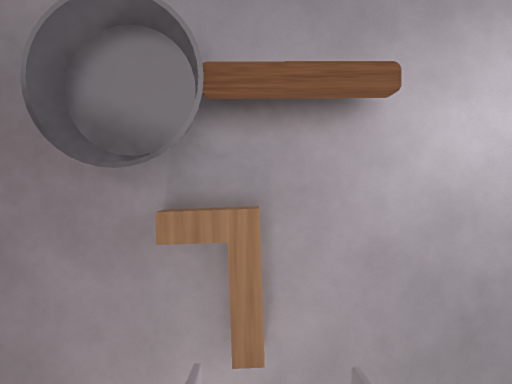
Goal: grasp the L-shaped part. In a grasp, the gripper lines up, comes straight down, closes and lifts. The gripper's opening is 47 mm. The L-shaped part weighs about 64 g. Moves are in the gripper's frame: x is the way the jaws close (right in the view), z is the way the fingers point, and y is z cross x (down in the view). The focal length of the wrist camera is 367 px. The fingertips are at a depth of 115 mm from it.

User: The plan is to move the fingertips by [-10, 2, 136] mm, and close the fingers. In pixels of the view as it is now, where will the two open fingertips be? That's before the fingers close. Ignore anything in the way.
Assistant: [213, 275] and [281, 276]

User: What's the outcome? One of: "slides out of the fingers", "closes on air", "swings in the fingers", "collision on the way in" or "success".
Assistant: closes on air

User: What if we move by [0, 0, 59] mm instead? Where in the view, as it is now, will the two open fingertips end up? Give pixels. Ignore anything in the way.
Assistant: [218, 311] and [316, 313]

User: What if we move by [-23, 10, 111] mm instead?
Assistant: [187, 297] and [263, 299]

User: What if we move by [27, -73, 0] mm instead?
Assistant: [294, 145] and [445, 150]

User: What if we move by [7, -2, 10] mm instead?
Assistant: [227, 356] and [365, 359]

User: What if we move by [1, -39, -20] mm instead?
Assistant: [198, 267] and [381, 272]

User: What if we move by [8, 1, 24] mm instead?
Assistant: [231, 347] and [355, 350]

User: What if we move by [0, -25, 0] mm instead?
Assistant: [203, 297] and [354, 301]
